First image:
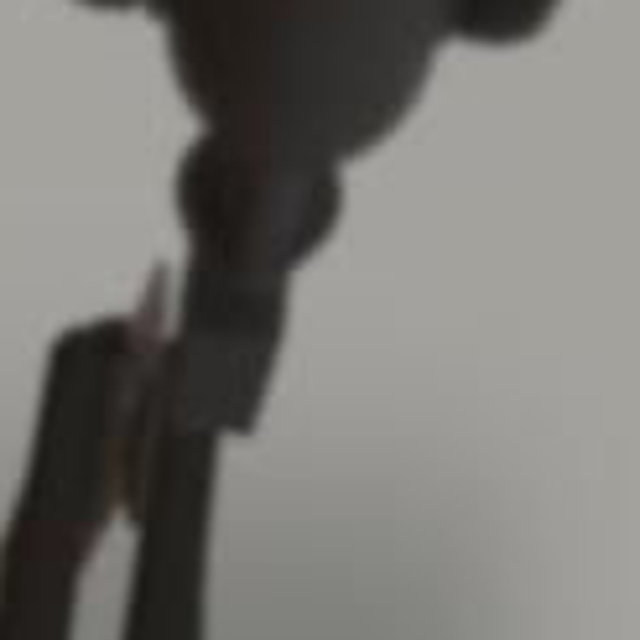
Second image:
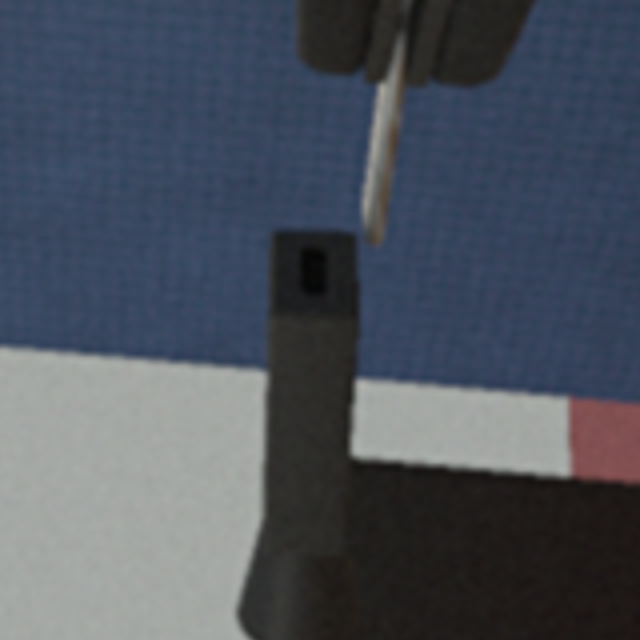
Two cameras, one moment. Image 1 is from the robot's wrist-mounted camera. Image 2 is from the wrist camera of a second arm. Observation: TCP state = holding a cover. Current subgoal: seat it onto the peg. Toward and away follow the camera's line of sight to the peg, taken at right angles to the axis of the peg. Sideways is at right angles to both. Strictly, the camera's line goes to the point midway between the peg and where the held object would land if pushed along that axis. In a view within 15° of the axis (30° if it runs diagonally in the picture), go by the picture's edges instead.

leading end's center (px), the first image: [215, 364]
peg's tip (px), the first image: [162, 295]
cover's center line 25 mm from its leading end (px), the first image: [249, 229]
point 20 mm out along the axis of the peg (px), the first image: [202, 209]
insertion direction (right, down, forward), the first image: [-0.04, 0.17, 0.98]
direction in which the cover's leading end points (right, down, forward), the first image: [0.02, 0.25, 0.97]
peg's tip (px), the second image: [372, 228]
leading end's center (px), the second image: [313, 270]
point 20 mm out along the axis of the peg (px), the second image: [338, 471]
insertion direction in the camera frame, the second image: [0.05, -0.80, -0.60]
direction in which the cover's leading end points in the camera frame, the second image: [-0.02, -0.76, -0.65]
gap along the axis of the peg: 1 mm
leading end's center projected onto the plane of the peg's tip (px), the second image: [315, 258]
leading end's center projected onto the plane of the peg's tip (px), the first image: [214, 367]
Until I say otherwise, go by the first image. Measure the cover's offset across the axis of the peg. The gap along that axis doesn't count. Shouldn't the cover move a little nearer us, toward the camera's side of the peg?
No
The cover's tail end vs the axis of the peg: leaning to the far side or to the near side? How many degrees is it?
far side, 2 degrees
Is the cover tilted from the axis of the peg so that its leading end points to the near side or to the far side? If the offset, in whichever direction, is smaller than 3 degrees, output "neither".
neither
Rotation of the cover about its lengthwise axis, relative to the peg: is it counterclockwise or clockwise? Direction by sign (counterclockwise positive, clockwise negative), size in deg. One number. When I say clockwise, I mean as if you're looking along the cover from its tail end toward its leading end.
-2
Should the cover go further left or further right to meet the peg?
left
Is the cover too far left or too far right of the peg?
right
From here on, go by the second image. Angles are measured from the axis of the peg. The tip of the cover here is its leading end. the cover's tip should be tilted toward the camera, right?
no
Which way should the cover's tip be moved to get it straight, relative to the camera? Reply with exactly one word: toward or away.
away
